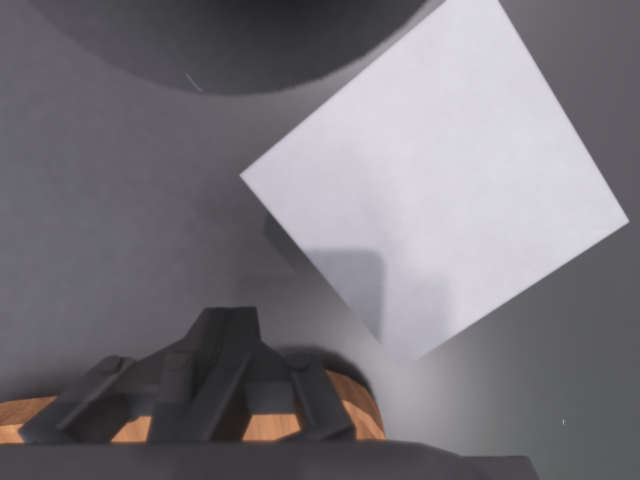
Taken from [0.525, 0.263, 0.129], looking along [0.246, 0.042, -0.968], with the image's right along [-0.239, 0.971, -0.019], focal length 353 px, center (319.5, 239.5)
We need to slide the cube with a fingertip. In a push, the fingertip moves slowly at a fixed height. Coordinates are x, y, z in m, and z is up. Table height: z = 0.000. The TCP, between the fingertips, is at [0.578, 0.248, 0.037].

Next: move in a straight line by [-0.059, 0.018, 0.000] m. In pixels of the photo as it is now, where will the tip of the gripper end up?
[347, 130]

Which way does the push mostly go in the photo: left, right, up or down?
up

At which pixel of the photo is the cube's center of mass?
[405, 184]

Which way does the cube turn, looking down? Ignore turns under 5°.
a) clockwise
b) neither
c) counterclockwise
a

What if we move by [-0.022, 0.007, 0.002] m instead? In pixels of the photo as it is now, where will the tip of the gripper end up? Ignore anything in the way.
[270, 258]

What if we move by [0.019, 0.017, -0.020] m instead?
[283, 352]

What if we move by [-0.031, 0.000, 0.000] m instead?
[254, 217]

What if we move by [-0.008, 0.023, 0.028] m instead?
[312, 378]
